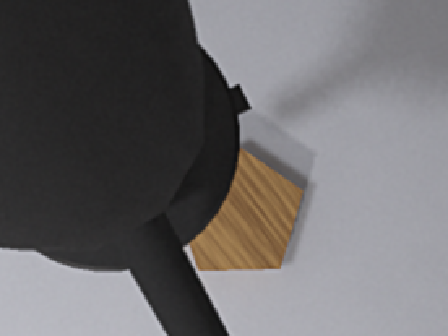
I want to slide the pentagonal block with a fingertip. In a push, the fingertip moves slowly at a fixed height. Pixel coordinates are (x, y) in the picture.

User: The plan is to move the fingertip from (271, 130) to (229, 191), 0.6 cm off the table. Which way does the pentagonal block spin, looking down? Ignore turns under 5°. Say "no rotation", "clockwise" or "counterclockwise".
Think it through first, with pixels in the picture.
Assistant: In the picture, it goes mostly down.
The center of mass is at (237, 213).
The push's line passes left of the center of mass.
Pushing down, left of the center of mass, turns it counterclockwise.
Answer: counterclockwise
